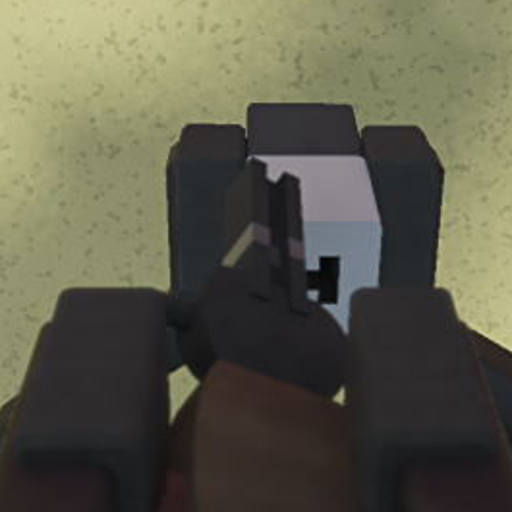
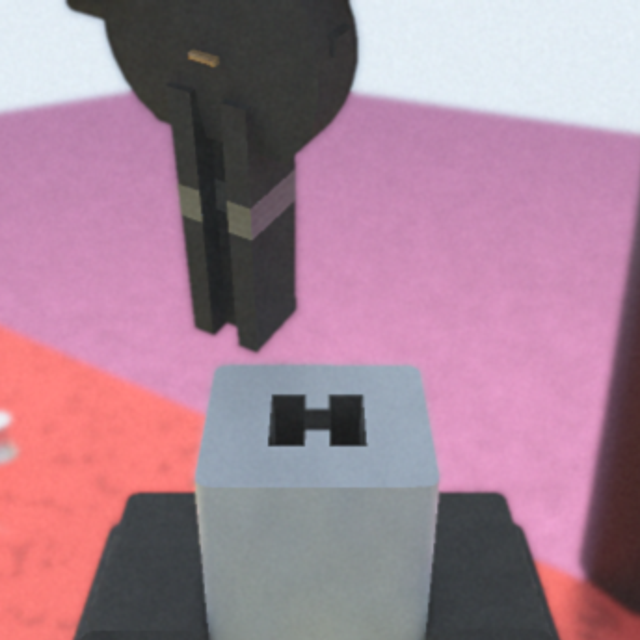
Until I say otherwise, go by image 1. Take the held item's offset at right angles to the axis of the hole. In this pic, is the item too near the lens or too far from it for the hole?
Too near
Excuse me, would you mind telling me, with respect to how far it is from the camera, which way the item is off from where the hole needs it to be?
Too near the camera
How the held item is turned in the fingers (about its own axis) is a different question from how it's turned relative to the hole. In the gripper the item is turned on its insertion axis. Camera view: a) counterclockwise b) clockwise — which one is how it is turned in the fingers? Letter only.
b
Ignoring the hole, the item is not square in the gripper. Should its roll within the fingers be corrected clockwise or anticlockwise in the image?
Anticlockwise
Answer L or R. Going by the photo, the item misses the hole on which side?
L
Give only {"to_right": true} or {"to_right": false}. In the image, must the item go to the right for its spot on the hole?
{"to_right": true}
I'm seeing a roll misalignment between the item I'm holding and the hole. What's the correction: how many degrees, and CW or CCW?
30° CCW
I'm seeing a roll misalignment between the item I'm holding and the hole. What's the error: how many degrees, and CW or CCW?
30° CW
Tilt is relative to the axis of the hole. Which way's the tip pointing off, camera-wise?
Toward the camera.
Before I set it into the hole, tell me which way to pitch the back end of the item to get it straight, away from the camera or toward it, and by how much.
Toward the camera by 14°
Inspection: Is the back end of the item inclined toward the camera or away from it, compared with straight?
The back end is inclined 14° away from the camera.
